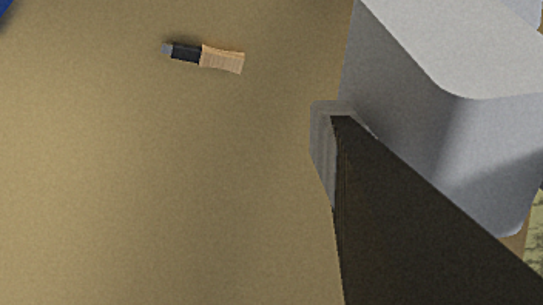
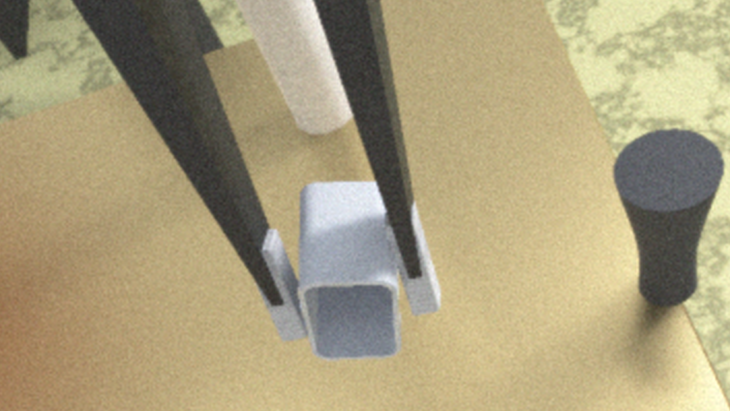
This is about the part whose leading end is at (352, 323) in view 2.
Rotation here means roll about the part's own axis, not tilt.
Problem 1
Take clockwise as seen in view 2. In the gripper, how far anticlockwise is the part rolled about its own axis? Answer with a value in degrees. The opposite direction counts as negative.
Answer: -14

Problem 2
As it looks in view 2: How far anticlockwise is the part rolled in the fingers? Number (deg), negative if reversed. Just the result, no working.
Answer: -14

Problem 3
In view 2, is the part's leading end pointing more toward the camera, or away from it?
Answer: Toward
